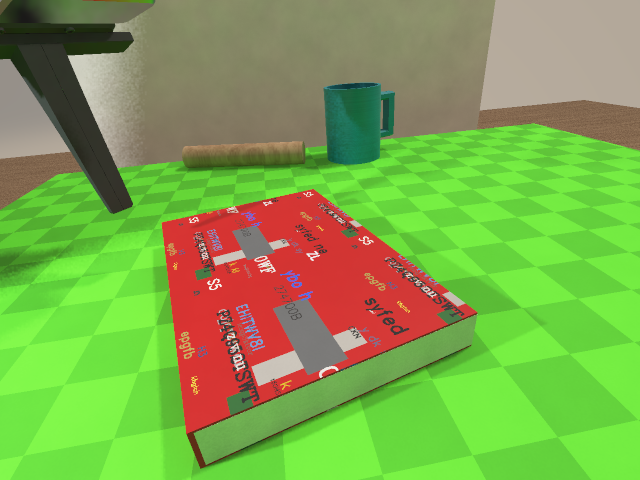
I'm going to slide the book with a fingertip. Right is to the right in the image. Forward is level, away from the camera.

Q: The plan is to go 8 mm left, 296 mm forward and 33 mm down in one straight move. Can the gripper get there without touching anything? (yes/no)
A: no
